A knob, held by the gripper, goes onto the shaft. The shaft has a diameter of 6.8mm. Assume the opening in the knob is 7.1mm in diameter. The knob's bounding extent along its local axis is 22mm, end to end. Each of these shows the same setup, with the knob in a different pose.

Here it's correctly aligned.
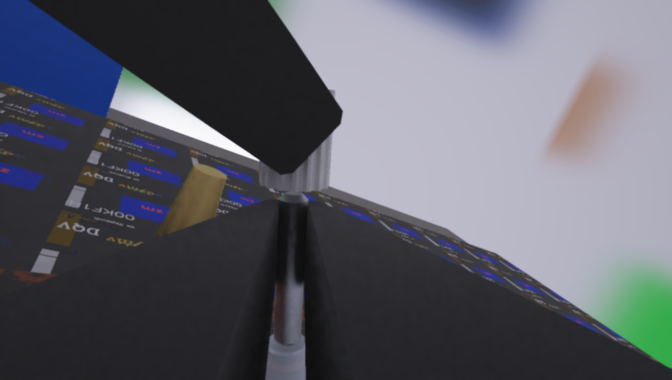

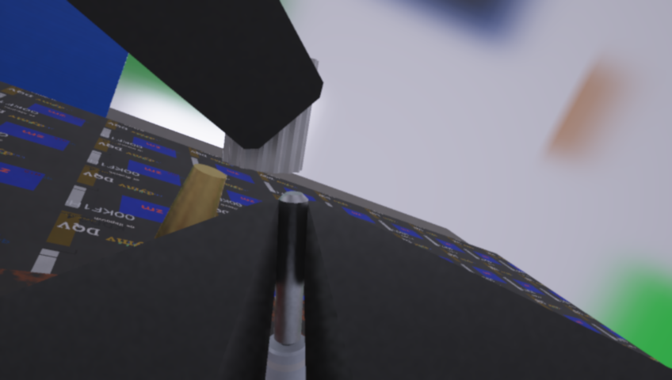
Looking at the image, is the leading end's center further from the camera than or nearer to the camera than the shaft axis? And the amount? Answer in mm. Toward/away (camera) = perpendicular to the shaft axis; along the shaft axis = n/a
10 mm nearer
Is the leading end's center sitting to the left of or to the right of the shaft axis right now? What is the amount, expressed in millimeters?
7 mm left
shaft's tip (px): [293, 193]
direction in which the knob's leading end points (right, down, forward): [-0.17, 0.96, 0.21]

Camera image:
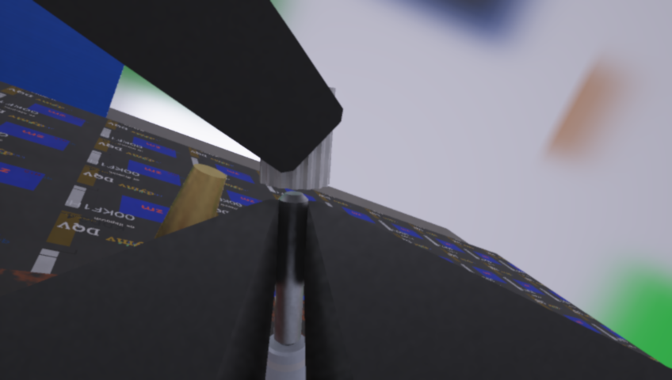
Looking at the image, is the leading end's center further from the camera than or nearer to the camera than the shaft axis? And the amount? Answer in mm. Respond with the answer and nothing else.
0 mm
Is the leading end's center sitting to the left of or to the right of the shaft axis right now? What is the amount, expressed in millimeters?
0 mm
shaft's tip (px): [293, 193]
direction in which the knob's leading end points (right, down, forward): [-0.07, 0.98, 0.21]

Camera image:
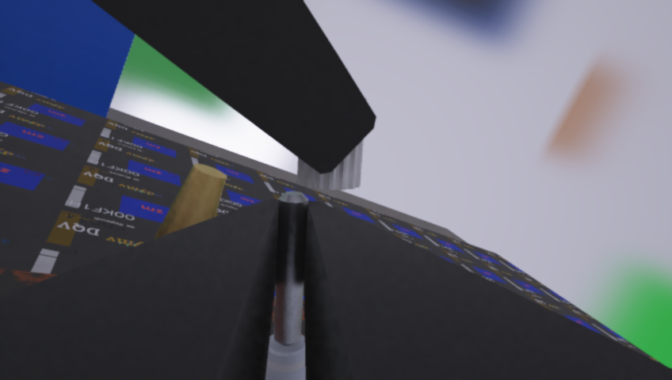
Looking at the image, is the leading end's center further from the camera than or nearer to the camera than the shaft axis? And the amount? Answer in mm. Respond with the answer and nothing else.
9 mm further
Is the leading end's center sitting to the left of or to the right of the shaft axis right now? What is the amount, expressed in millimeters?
8 mm right
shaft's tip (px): [293, 193]
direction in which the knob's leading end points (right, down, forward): [-0.06, 0.98, 0.19]

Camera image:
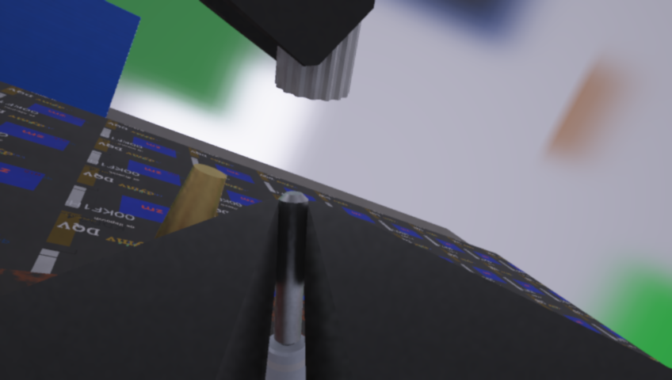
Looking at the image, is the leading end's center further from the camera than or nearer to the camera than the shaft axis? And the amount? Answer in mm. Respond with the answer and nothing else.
2 mm nearer
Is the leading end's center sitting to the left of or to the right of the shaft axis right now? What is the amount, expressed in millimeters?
3 mm right
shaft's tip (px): [293, 193]
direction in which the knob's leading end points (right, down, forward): [-0.15, 0.86, 0.49]

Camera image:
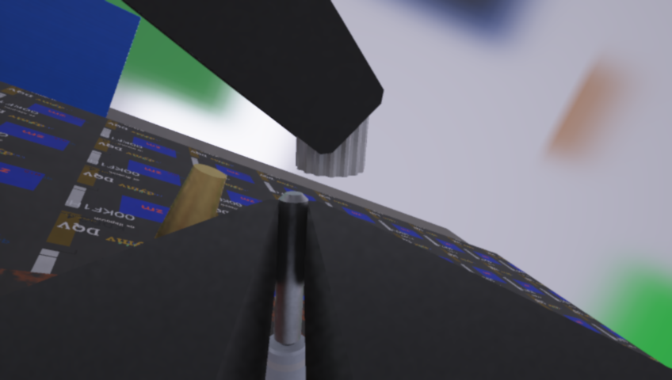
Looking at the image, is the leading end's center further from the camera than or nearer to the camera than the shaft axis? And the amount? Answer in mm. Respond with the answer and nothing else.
1 mm further
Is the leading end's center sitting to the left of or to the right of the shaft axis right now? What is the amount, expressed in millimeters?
8 mm right
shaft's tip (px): [293, 193]
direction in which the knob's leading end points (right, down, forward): [-0.06, 0.94, 0.33]

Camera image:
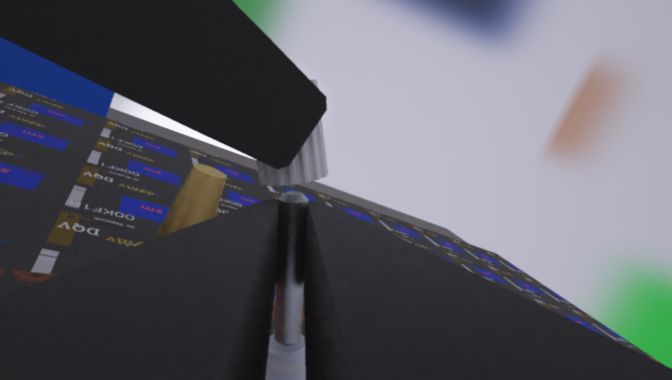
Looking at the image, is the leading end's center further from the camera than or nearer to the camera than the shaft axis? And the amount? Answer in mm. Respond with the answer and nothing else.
2 mm further
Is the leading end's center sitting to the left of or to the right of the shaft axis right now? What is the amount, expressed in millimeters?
0 mm
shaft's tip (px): [293, 193]
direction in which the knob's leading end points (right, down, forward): [0.11, 0.97, 0.20]

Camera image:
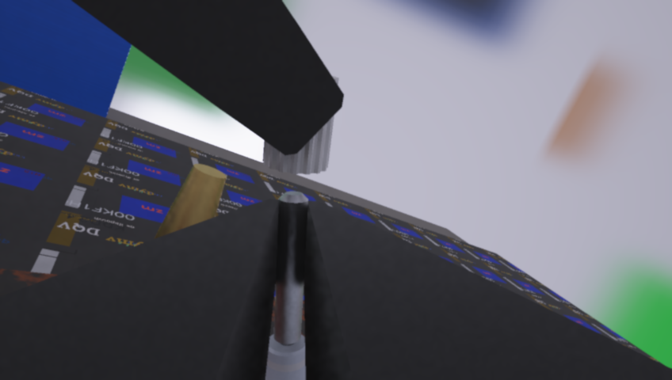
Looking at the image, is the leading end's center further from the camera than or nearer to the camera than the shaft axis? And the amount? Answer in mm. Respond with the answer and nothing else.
7 mm further
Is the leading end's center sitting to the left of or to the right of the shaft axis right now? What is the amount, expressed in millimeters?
0 mm
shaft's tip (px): [293, 193]
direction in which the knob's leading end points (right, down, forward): [-0.12, 0.94, 0.33]
